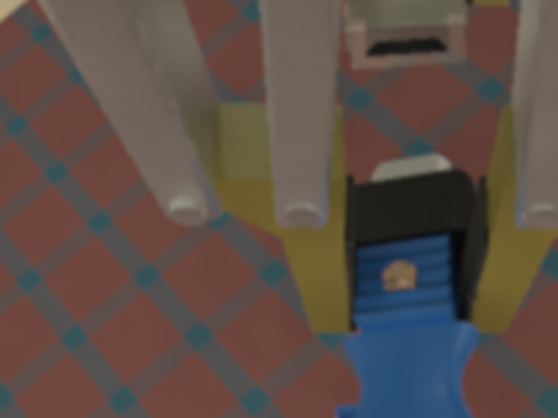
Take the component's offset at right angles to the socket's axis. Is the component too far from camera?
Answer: Yes

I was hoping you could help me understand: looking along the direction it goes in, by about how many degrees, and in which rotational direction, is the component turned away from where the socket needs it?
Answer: 9° counterclockwise

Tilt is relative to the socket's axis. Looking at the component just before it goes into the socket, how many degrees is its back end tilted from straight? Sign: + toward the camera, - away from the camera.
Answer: +7°

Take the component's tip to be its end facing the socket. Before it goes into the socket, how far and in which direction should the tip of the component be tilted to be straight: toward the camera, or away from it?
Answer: 7° toward the camera

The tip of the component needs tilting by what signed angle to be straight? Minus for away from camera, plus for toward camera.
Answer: +7°
